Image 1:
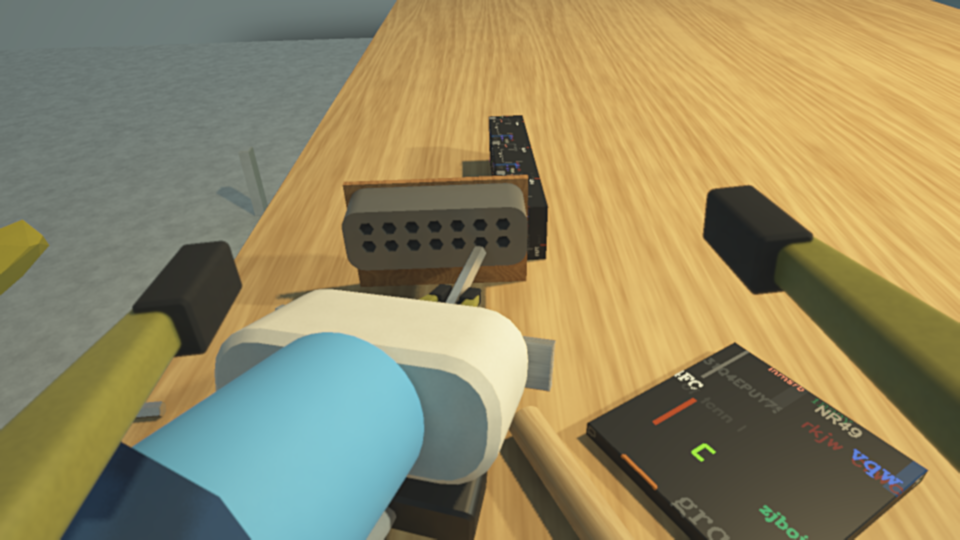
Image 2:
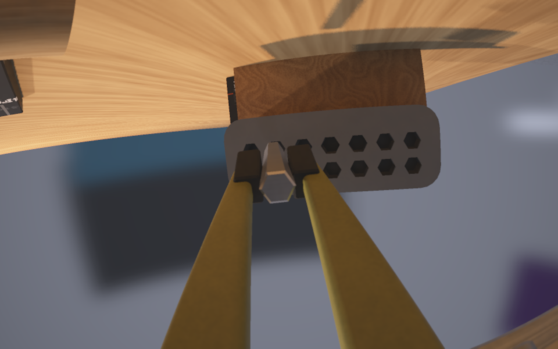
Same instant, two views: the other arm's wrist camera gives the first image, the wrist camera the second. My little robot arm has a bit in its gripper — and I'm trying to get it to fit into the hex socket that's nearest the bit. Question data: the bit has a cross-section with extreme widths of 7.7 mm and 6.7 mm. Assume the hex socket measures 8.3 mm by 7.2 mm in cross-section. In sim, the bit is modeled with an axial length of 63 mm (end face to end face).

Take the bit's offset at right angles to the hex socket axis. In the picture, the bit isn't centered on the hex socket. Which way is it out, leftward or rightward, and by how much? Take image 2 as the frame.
Rightward, 0.9 mm
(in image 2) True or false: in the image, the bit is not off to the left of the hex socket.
True
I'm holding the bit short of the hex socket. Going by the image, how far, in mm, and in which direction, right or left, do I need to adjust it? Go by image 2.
0.9 mm, left
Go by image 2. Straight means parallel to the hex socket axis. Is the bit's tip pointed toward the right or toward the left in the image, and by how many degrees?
Toward the left, 15°
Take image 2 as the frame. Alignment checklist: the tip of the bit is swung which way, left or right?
left
